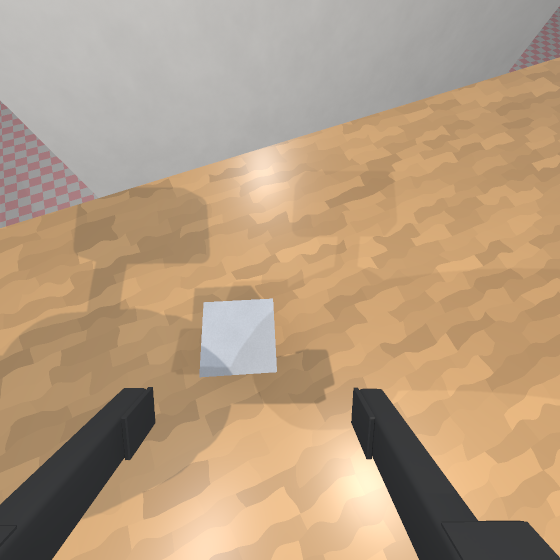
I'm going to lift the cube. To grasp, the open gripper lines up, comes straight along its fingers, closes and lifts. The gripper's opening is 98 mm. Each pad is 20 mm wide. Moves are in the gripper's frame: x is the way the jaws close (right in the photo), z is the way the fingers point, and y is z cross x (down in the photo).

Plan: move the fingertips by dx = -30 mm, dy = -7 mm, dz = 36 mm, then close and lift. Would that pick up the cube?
Yes.

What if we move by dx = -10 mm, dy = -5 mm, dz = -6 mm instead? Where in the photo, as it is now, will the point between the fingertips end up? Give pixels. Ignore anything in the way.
[230, 403]
